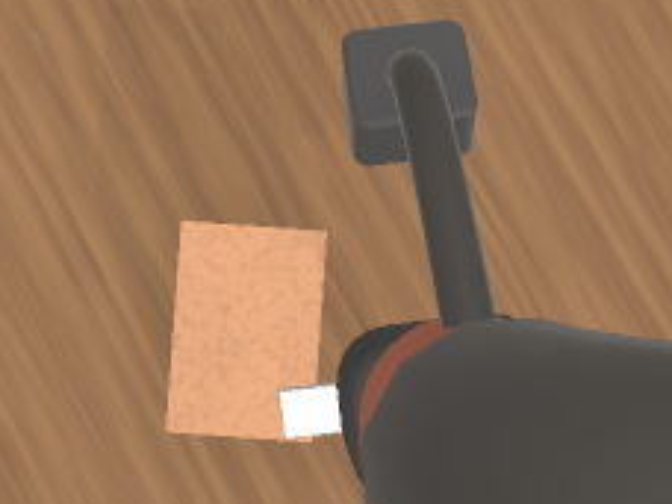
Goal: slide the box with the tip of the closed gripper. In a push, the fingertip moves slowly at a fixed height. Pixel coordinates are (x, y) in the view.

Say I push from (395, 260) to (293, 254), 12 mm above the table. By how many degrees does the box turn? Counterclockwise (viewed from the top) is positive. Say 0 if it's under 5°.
33
